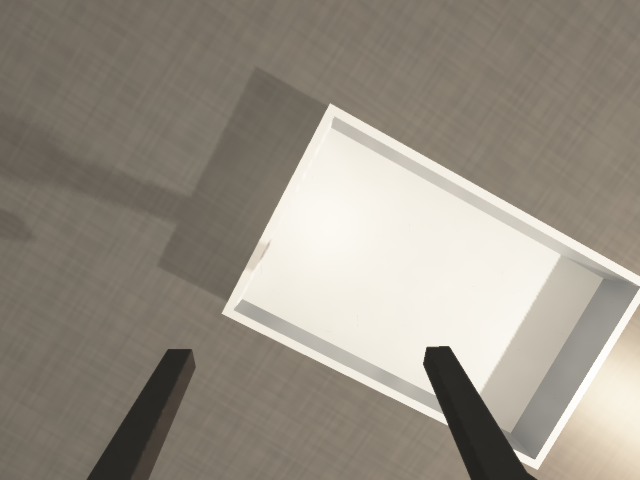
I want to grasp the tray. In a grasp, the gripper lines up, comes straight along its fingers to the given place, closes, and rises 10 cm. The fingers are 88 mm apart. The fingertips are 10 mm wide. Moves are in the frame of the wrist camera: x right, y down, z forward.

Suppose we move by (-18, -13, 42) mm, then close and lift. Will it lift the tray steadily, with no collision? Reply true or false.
true
